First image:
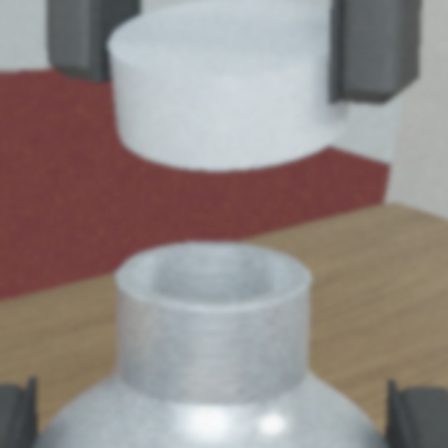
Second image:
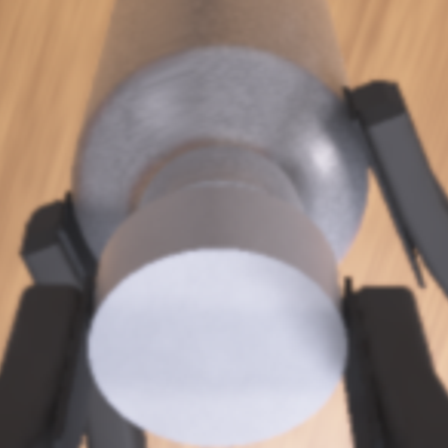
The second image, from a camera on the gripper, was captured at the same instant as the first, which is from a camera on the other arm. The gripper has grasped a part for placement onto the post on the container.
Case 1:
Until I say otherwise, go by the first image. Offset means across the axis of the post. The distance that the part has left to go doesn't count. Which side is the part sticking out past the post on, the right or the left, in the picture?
right

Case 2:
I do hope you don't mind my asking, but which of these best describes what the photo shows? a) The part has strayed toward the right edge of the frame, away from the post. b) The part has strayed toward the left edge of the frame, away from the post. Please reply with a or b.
a

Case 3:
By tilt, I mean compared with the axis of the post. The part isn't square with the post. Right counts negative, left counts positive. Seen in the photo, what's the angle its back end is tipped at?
4.4°

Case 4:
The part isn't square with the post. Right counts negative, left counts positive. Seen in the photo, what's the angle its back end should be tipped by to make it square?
-4.4°

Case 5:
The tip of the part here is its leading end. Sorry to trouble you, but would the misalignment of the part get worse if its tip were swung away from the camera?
Yes

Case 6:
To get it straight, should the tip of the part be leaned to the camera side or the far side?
Lean it 11.0° to the camera side.

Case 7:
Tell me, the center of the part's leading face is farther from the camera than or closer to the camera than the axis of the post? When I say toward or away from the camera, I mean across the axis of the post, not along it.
Farther

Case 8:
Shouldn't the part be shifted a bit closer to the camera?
Yes
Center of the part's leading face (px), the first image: x=234, y=120
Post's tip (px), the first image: x=213, y=271
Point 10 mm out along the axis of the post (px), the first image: x=214, y=192
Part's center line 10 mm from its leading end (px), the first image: x=229, y=44
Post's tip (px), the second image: x=220, y=263
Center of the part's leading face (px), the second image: x=218, y=282
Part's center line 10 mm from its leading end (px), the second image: x=218, y=342
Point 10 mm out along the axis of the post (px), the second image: x=219, y=301
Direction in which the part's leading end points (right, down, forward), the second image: [-0.01, -0.43, 0.90]
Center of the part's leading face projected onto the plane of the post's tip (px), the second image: x=219, y=216
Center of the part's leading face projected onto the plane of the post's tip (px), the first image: x=232, y=255
